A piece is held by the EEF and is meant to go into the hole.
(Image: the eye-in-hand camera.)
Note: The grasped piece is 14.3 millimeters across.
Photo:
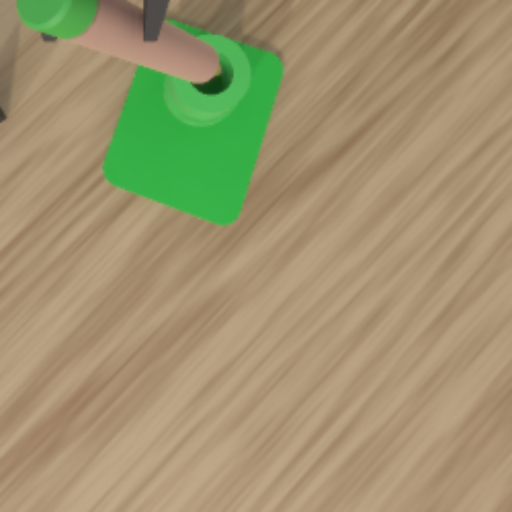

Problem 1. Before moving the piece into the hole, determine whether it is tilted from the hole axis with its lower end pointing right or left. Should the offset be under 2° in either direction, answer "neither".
Right
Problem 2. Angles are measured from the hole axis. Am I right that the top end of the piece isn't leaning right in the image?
Yes
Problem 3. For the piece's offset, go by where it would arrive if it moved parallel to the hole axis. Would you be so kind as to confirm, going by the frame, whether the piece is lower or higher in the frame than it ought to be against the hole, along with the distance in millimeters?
Lower, 3 mm
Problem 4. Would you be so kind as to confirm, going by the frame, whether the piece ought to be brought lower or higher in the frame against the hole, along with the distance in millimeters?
Higher, 3 mm
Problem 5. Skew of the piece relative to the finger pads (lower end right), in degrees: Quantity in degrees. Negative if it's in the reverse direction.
31
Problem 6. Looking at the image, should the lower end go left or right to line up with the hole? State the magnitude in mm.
2 mm left
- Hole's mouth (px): (210, 72)
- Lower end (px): (220, 72)
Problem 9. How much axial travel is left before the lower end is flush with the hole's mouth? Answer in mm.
Can't tell exactly when looking along the axis: roughly 0 to 22 mm. A look from the side would settle it.
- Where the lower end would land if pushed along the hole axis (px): (215, 79)
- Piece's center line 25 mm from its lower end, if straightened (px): (230, 59)
